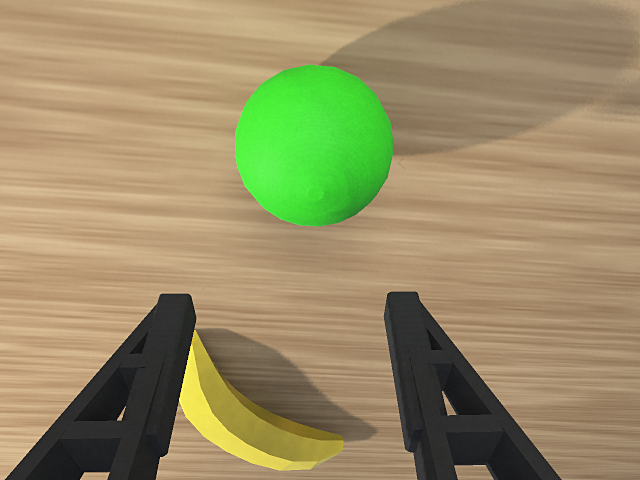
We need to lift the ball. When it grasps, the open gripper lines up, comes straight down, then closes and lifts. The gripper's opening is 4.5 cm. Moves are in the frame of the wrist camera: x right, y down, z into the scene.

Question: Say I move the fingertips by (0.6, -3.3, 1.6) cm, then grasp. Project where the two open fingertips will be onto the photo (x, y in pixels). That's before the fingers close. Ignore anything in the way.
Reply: (231, 173) and (397, 173)

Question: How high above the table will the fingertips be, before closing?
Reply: 2.5 cm

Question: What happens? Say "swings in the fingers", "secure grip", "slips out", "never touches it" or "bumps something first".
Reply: secure grip

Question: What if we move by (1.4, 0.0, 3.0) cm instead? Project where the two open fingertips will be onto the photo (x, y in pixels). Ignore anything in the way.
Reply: (269, 292) and (418, 290)

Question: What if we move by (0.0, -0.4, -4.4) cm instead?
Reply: (113, 317) and (425, 314)
